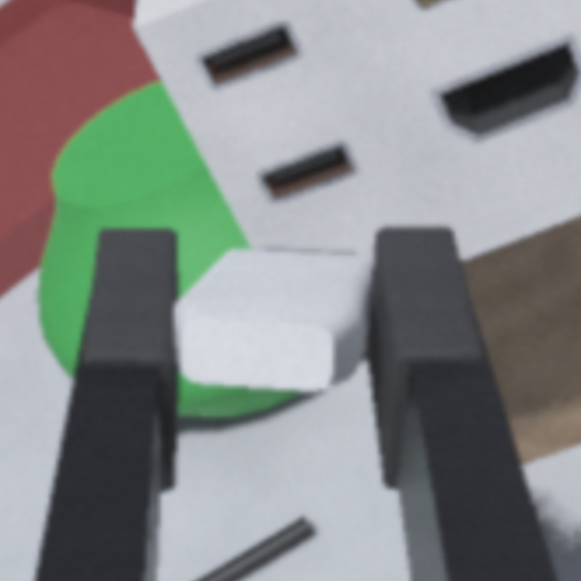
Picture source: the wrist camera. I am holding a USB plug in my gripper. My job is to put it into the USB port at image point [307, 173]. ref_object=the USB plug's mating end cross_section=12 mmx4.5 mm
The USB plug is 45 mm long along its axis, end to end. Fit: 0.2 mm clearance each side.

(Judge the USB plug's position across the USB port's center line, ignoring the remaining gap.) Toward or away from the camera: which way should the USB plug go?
Away from the camera
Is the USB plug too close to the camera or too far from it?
Too close
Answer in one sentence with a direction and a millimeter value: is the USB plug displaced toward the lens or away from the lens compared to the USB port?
It is displaced 7.7 mm toward the lens.
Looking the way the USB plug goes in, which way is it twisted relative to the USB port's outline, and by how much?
Clockwise, 24°
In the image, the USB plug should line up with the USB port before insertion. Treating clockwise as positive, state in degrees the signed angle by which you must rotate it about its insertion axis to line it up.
-24°
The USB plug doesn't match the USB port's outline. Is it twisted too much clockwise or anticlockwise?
clockwise
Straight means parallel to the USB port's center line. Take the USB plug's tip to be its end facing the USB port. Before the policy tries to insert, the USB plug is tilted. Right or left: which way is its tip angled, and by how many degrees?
Right, 6 degrees
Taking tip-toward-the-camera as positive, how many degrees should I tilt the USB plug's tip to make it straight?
27 degrees
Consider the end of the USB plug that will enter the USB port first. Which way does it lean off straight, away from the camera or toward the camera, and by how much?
Away from the camera, 27°
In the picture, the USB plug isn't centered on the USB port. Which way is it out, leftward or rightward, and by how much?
Leftward, 1.0 mm
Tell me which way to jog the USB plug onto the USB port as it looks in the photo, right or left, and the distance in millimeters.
Right, 1.0 millimeters
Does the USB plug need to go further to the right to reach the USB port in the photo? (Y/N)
Y
